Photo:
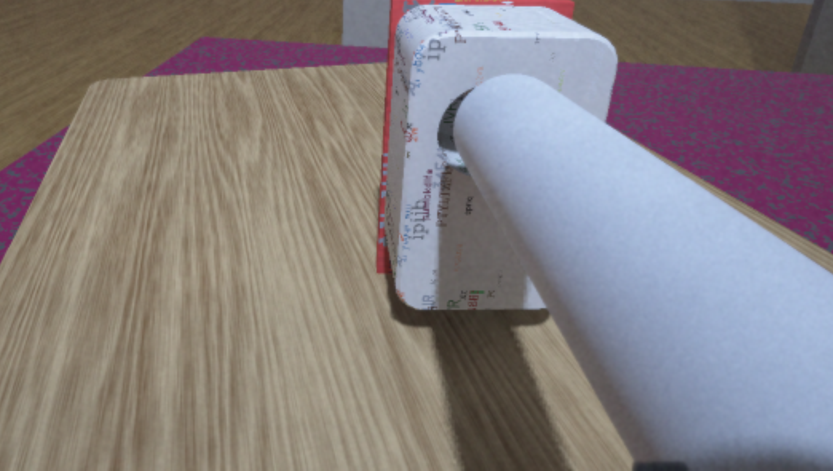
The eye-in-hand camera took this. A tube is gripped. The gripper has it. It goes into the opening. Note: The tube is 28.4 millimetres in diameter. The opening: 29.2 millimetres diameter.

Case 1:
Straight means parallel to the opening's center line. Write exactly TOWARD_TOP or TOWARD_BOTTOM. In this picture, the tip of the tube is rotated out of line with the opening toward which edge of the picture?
TOWARD_BOTTOM
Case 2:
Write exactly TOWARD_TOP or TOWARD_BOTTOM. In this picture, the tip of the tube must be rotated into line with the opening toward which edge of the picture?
TOWARD_TOP
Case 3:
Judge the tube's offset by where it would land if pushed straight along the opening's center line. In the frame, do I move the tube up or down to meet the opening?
down
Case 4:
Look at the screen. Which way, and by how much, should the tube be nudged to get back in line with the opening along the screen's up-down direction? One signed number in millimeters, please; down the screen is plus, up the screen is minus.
+7 mm
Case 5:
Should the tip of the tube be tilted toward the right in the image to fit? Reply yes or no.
no
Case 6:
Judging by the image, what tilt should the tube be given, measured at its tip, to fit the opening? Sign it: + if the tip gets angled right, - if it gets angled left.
-2°
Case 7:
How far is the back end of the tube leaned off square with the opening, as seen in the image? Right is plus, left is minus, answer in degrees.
-2°
